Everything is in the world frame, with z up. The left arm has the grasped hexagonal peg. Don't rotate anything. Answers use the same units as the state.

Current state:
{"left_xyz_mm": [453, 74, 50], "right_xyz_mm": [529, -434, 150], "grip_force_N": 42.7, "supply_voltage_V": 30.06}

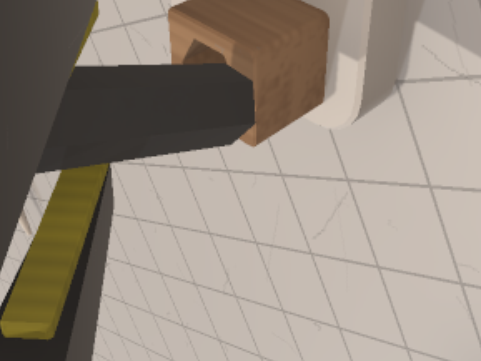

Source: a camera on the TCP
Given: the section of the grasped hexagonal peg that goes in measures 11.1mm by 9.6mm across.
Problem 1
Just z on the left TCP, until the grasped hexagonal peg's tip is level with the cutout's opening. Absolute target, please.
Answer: [453, 74, 45]
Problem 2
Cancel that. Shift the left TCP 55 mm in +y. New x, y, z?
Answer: [453, 129, 50]
